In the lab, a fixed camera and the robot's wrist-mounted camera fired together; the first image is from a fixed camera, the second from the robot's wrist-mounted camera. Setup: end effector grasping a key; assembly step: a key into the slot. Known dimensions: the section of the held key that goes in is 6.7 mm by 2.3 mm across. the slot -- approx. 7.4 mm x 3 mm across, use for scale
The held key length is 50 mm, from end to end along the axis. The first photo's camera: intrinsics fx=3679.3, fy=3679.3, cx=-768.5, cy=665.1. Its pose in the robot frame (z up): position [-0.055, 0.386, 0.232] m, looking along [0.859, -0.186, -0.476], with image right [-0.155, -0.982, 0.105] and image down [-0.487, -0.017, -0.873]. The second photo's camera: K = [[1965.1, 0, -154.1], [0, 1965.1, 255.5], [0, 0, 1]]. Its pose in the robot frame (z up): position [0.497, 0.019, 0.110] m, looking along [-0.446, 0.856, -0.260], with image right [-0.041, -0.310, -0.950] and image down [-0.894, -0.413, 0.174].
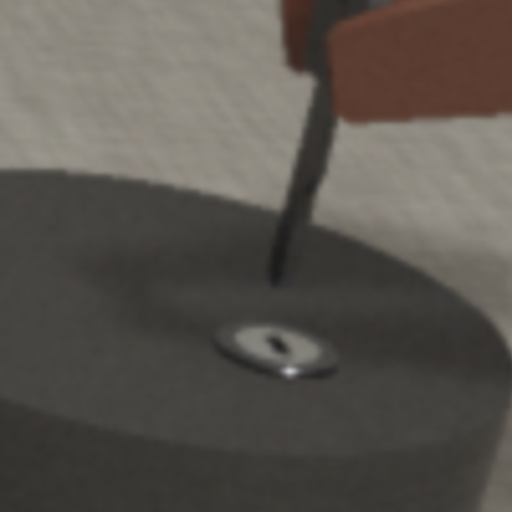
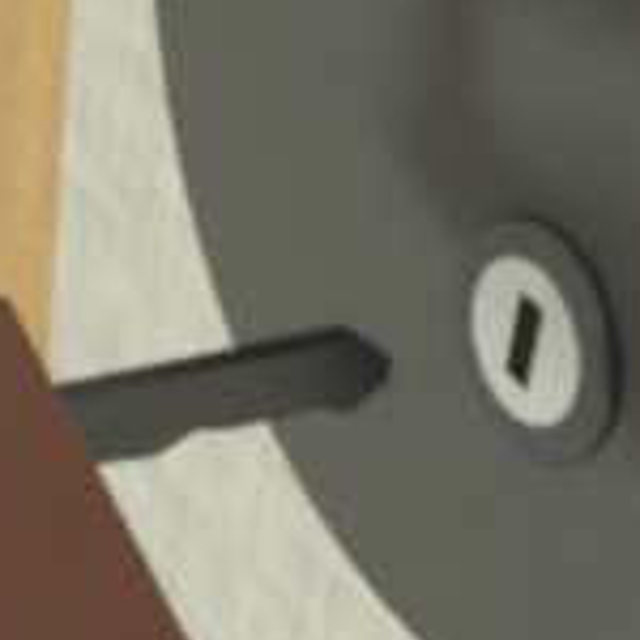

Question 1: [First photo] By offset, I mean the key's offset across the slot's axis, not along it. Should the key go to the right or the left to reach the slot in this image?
The right
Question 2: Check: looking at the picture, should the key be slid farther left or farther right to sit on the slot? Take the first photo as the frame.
Farther right
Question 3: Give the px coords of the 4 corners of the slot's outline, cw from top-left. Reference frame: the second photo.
(520, 289), (545, 310), (527, 393), (504, 371)
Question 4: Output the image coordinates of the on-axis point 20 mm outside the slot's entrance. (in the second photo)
(284, 392)
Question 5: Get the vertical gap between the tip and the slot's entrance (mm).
10 mm
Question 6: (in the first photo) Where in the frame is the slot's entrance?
(277, 345)
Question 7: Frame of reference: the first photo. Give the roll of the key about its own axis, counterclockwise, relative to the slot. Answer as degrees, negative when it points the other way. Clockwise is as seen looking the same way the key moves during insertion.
2.0
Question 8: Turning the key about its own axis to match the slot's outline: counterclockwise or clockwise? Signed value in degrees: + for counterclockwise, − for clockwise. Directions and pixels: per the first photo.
-2.0
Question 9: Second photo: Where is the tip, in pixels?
(382, 362)
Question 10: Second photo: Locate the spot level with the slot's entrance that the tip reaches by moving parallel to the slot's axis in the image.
(500, 337)
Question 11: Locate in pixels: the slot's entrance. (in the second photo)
(524, 341)
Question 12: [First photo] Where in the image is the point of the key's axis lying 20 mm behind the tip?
(312, 160)
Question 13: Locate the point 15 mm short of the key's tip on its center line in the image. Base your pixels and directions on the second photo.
(200, 401)
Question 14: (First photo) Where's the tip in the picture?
(279, 285)
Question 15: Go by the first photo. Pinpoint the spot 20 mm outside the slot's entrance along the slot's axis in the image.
(310, 222)
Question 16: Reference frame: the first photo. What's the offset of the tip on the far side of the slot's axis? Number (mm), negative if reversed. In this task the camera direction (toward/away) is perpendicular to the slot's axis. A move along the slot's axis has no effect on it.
-2
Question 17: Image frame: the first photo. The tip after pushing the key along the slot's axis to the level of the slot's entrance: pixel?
(263, 347)
